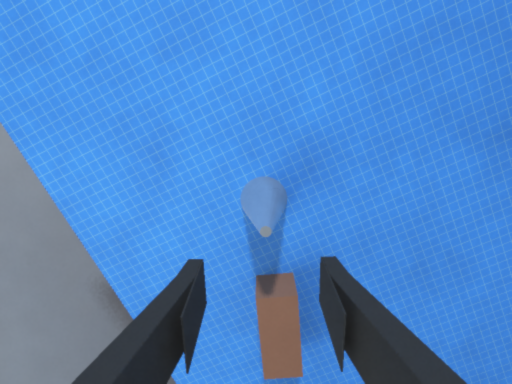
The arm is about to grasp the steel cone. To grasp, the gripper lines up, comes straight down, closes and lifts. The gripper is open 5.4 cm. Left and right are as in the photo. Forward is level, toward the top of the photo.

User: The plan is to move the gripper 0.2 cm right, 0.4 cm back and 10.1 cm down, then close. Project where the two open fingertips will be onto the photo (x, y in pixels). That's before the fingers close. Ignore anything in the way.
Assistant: (228, 217) and (297, 215)

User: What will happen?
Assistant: It's held firmly, and lifts cleanly.

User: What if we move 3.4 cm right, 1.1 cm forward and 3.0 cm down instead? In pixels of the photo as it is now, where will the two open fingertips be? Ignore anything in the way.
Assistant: (275, 234) and (372, 232)

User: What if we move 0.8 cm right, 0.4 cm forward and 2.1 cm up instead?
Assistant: (215, 301) and (348, 298)
